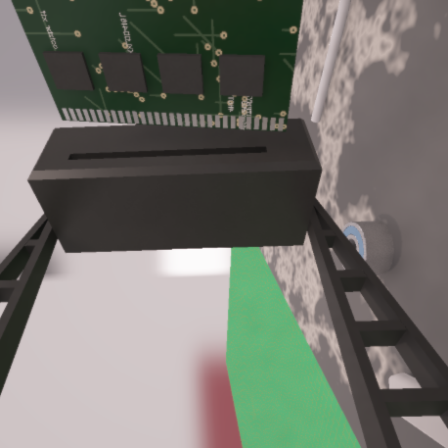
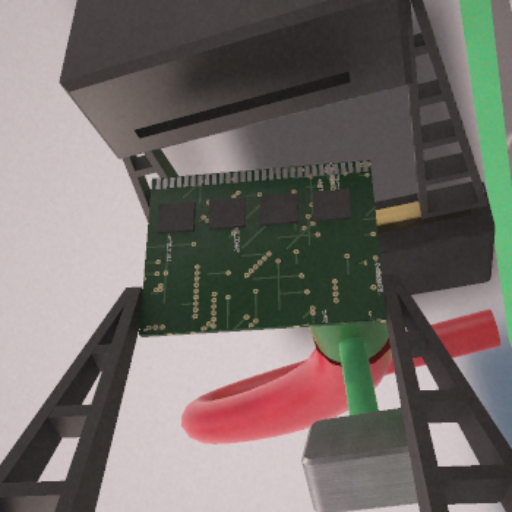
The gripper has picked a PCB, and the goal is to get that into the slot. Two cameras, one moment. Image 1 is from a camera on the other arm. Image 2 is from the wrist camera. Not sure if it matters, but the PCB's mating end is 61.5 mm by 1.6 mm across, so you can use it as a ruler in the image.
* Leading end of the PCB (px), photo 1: [169, 124]
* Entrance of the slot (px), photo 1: [167, 153]
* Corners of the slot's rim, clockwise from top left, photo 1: [70, 153], [266, 146], [267, 152], [67, 159]
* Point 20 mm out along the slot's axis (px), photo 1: [158, 92]
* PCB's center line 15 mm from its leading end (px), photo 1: [160, 69]
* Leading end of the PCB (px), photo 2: [259, 170]
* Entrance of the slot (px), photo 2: [237, 107]
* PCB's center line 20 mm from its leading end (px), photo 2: [260, 231]
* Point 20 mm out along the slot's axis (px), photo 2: [237, 161]
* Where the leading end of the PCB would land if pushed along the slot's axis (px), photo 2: [259, 130]
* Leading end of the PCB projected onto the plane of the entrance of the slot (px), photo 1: [175, 171]
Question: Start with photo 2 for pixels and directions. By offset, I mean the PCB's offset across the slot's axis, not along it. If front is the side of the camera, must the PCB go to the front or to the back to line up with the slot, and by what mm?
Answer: To the front, 7.8 mm.
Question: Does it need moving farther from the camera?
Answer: No.
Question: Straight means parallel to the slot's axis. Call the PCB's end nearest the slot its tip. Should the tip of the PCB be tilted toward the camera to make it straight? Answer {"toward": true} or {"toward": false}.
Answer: {"toward": false}
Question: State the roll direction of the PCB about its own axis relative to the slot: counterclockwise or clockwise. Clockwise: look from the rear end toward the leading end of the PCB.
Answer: Clockwise
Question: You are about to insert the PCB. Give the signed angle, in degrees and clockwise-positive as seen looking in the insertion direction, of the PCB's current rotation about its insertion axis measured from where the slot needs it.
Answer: +11°
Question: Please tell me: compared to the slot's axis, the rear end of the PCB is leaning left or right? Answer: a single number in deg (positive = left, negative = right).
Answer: 0
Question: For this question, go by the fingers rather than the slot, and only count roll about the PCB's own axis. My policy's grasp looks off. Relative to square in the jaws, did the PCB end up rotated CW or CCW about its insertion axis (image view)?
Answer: CCW
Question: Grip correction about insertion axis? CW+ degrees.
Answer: +2°
